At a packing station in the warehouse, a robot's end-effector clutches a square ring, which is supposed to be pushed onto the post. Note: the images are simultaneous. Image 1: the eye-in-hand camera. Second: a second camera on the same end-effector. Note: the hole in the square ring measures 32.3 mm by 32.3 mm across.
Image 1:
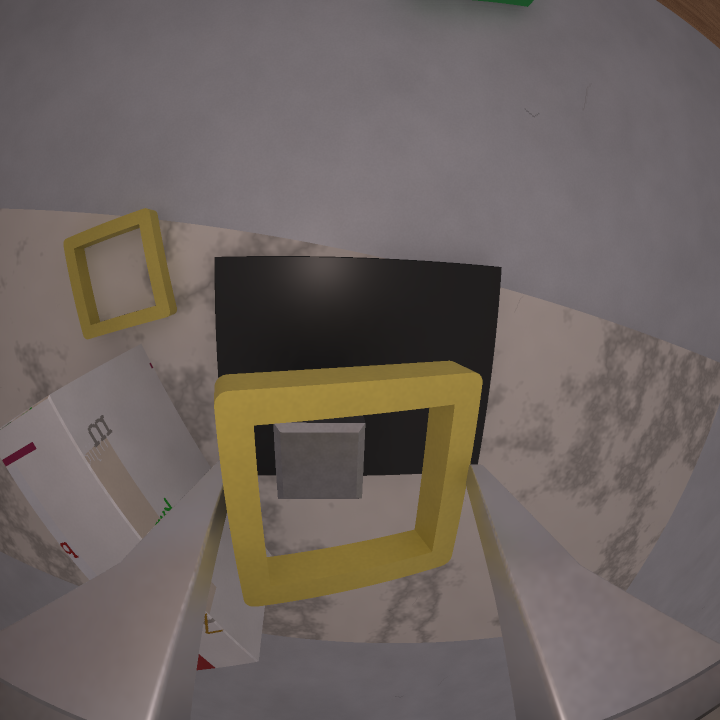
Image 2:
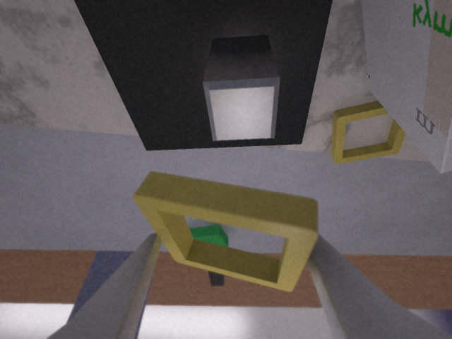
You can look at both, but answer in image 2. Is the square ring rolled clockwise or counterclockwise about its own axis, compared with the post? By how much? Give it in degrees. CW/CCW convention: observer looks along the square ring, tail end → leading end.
0 degrees
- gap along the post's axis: 34.2 mm
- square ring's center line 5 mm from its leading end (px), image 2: (227,241)
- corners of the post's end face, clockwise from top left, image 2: (209,90), (274,86), (270,137), (216,140)
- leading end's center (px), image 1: (344,479)
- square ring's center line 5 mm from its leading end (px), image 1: (353,494)
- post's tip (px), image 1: (319,466)
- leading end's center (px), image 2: (231,226)
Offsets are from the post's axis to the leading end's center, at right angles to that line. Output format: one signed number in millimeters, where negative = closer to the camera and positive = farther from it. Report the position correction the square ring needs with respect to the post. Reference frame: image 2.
-17.2
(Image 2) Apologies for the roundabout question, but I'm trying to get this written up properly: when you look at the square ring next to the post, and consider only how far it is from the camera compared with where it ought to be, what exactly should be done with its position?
Move it closer to the camera
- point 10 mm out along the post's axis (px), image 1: (319,485)
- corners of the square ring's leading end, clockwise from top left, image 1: (213,374), (458,359), (432,541), (240,578)
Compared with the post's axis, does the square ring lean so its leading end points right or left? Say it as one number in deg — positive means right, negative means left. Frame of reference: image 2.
14
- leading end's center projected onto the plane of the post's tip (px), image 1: (336,410)
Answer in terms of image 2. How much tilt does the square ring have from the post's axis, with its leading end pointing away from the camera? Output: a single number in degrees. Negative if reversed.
0
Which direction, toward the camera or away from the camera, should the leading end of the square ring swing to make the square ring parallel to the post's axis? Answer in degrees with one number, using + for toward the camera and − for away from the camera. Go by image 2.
0
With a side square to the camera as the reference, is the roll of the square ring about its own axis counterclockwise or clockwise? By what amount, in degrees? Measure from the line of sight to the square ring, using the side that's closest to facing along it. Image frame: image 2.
counterclockwise, 12 degrees
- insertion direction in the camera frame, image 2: [0.01, -0.73, 0.68]
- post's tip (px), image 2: (242,116)
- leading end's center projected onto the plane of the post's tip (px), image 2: (233,151)
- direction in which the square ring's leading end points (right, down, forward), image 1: [-0.34, -0.25, 0.91]
